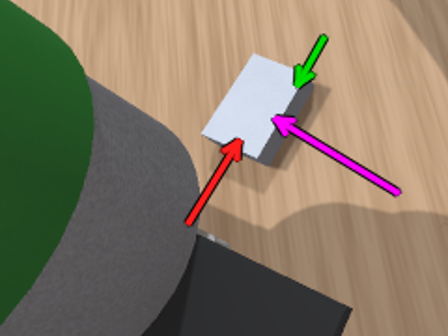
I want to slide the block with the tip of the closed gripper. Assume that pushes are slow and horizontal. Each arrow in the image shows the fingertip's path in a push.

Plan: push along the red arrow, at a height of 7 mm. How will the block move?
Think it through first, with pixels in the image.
The push goes from (188, 222) to (238, 141).
In the image, it goes mostly up.
The center of mass is at (260, 108).
The push's line passes through the center of mass.
Pushing up, through the center of mass, slides it with almost no turn.
Answer: It slides along with almost no turn.
